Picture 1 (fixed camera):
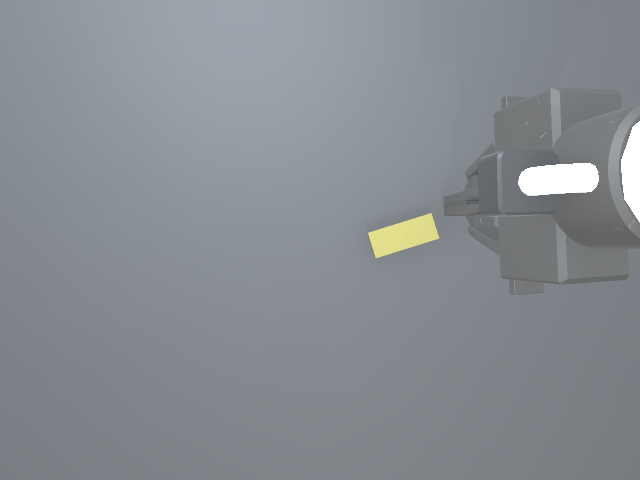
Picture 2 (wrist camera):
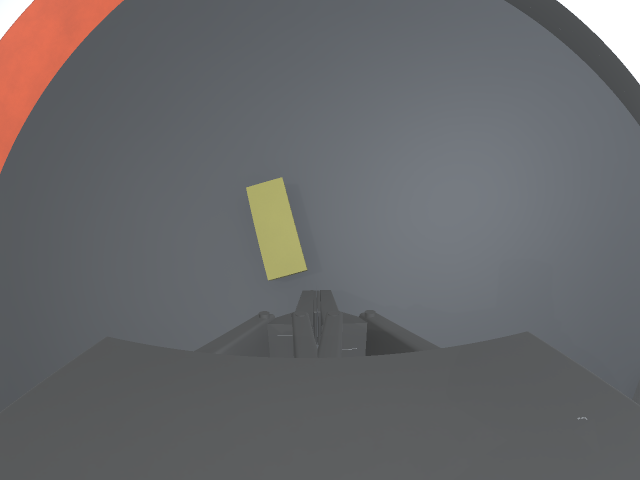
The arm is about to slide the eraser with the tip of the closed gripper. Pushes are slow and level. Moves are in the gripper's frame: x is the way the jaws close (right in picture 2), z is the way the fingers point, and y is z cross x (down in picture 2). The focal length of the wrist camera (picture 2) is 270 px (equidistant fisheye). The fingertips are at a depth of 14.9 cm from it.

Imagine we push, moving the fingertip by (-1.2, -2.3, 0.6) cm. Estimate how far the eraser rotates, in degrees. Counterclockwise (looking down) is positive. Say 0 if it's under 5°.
0
